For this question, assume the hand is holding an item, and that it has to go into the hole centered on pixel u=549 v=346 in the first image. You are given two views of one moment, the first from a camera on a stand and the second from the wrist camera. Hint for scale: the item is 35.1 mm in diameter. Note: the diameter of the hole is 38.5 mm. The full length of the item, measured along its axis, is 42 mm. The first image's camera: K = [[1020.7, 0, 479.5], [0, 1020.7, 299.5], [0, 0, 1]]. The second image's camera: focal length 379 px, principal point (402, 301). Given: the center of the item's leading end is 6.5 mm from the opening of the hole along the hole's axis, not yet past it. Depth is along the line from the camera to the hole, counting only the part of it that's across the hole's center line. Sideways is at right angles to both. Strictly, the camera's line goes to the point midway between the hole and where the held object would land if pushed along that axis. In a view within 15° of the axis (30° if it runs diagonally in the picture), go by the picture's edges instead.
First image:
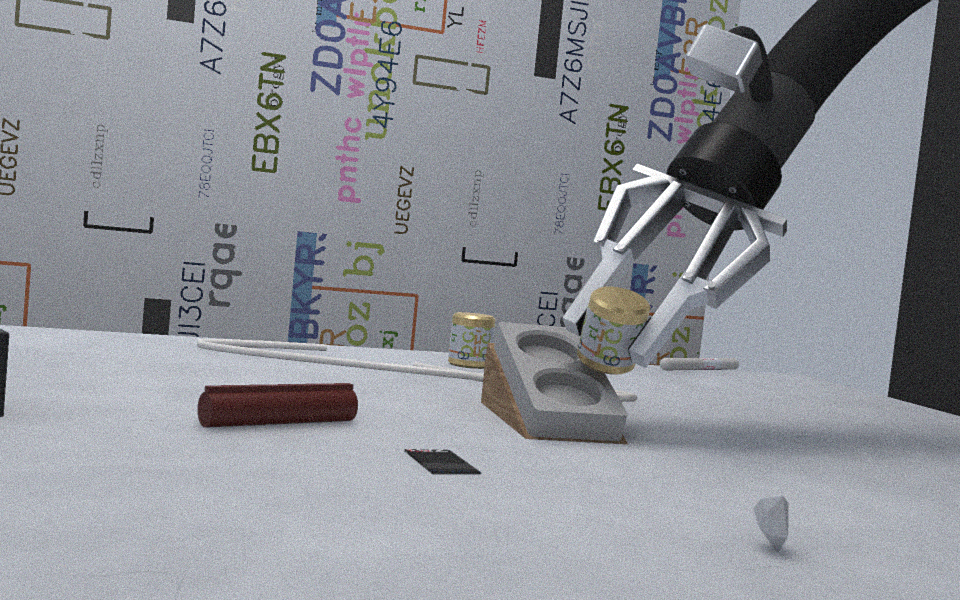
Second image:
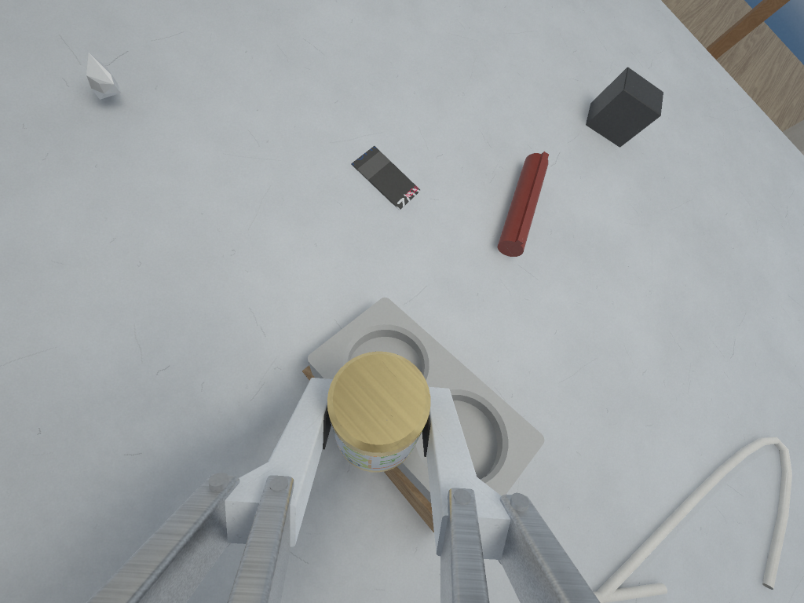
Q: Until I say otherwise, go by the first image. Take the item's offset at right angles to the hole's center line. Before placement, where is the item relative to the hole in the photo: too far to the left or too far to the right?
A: It's too far to the right.

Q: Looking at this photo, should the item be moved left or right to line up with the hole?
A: It should be moved left.

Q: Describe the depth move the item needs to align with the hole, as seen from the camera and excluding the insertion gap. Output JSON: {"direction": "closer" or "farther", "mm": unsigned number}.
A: {"direction": "farther", "mm": 16.0}

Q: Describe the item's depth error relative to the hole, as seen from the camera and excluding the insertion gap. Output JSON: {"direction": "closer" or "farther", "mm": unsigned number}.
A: {"direction": "closer", "mm": 16.0}

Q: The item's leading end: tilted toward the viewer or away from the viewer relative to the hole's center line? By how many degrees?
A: 0°
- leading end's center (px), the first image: (605, 361)
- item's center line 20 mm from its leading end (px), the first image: (612, 331)
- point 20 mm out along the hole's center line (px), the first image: (556, 317)
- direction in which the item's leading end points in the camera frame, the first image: [-0.17, 0.90, 0.40]
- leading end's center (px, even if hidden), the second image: (376, 428)
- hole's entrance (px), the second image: (461, 435)
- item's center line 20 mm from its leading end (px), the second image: (378, 415)
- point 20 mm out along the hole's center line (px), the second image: (472, 423)
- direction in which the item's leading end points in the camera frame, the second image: [-0.08, 0.54, 0.84]
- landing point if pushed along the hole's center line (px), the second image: (376, 432)
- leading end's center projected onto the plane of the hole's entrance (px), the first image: (602, 371)
